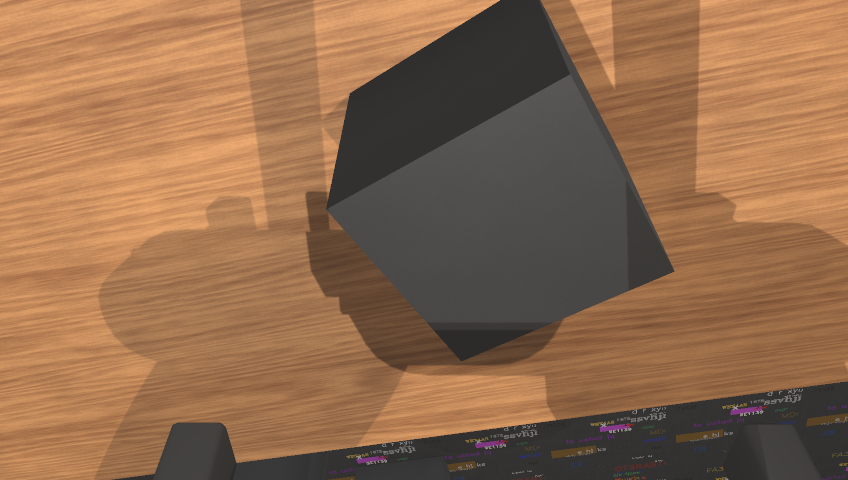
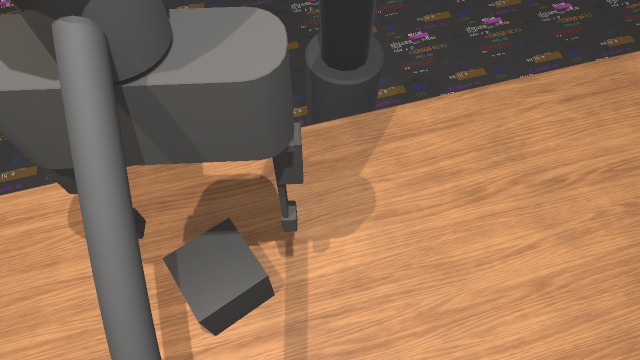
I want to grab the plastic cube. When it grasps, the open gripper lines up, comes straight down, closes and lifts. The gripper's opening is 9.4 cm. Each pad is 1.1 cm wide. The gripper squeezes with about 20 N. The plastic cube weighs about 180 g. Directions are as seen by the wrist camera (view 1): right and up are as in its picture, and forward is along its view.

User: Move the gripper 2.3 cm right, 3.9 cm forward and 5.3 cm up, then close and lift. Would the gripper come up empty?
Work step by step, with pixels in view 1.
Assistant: Open fingertips: (370, 180) and (747, 182)
Their height above the table: 3.9 cm
Way in: a finger hits the plastic cube at (357, 204).
Answer: Yes

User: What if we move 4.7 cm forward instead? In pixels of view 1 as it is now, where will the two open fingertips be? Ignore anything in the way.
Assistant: (284, 388) and (646, 389)

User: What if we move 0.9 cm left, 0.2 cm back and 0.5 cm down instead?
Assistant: (181, 472) and (688, 473)

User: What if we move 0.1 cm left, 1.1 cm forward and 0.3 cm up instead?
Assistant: (241, 413) and (700, 414)

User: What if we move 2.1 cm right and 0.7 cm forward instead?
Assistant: (347, 432) and (817, 433)
